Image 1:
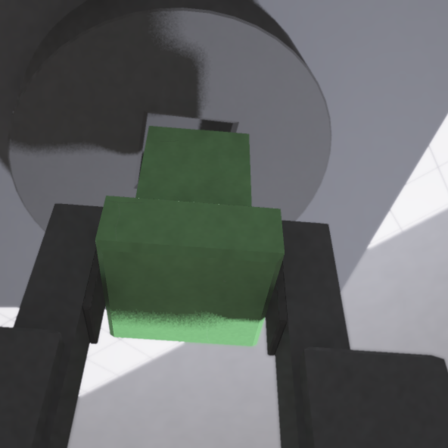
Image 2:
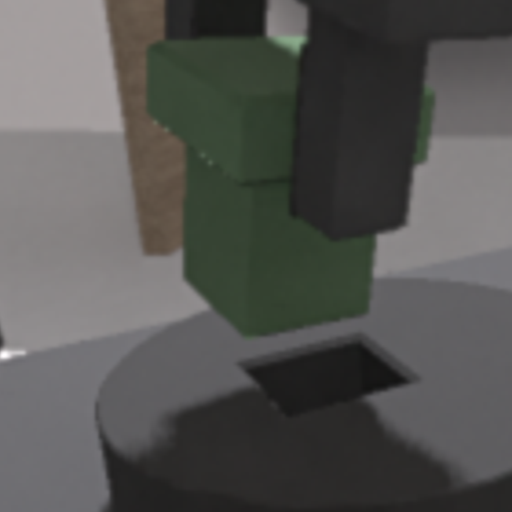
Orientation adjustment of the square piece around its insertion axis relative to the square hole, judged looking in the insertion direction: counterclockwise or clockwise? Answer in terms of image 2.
clockwise
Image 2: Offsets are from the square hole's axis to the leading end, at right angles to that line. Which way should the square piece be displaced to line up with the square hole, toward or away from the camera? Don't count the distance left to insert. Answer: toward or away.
away
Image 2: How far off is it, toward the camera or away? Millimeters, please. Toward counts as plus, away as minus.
+2.1 mm
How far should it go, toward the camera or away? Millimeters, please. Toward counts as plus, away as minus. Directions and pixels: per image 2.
-2.1 mm
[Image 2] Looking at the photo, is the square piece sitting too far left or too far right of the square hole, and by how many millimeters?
Too far left, 6.4 mm
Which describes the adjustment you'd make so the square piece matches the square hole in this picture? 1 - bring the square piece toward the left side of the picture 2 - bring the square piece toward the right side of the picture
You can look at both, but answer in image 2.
2
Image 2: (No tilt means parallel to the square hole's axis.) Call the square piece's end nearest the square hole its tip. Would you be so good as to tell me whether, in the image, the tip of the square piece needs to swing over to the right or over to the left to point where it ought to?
It needs to swing 9° over to the right.
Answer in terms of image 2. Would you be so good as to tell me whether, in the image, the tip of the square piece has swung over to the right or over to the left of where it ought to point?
It has swung 9° over to the left.
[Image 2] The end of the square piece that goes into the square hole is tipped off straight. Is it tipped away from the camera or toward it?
away
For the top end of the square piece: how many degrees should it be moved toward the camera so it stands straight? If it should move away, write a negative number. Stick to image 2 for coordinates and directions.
-6°
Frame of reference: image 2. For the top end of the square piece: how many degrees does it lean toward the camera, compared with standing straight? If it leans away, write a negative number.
+6°
